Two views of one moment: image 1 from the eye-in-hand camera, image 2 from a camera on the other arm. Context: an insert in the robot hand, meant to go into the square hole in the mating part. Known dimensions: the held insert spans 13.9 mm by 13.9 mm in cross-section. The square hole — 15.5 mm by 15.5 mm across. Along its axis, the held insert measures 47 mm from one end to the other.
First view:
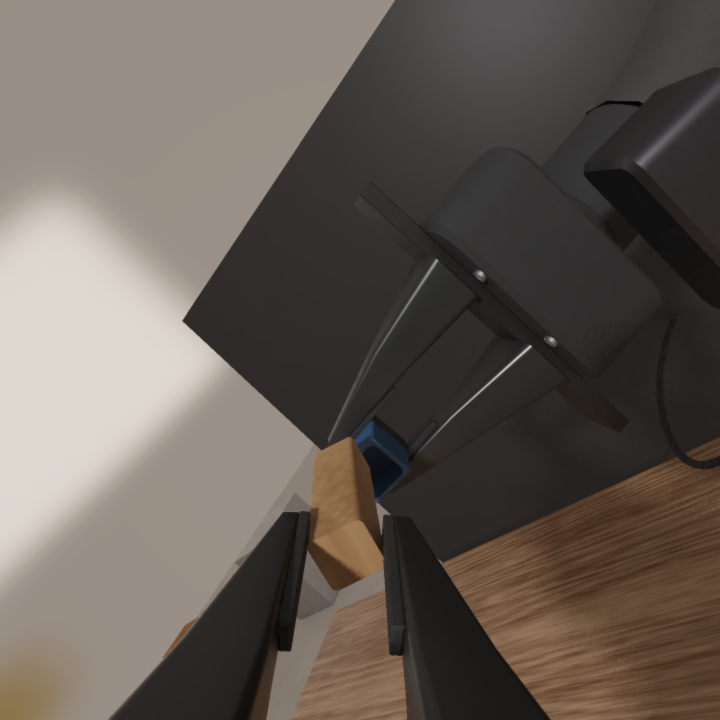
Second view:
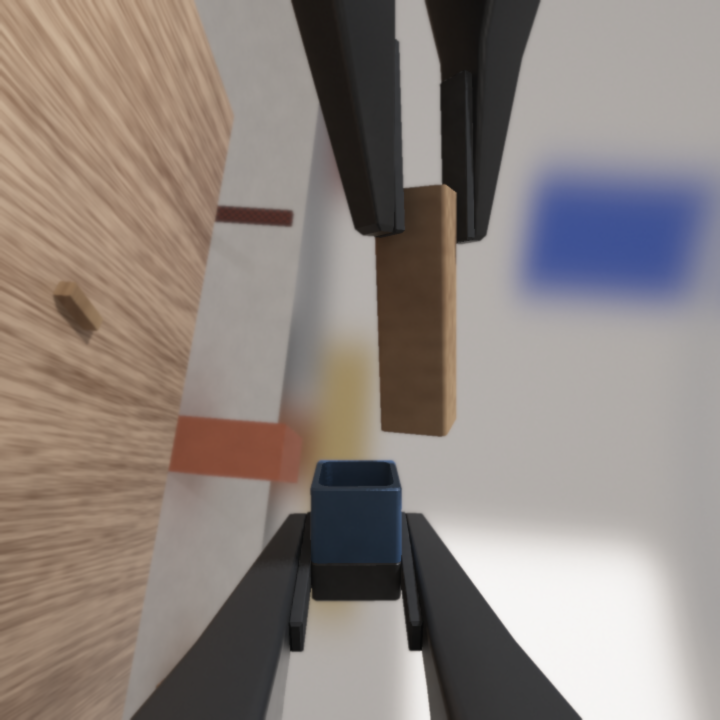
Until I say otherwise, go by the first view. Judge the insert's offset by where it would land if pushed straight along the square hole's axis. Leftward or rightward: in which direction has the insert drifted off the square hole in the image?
Leftward
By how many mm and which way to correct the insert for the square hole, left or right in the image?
10.7 mm right
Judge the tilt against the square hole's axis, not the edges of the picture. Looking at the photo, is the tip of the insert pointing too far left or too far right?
It's pointing too far left.
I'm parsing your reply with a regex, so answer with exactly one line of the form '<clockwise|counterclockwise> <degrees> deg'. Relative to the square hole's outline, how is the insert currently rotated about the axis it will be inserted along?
clockwise 22 deg
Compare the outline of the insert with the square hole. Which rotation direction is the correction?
Counterclockwise
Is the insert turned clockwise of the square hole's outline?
Yes.
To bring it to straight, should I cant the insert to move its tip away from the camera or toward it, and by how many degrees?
Tip toward the camera, 2°
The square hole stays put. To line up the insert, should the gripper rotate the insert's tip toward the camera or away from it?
Rotate the tip 2° toward the camera.
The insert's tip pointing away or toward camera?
away
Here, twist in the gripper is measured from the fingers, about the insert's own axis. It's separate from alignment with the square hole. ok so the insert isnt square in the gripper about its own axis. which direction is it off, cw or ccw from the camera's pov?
ccw
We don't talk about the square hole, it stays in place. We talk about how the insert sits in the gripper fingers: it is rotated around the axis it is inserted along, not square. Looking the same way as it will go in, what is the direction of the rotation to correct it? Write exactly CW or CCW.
CW
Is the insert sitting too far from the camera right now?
No
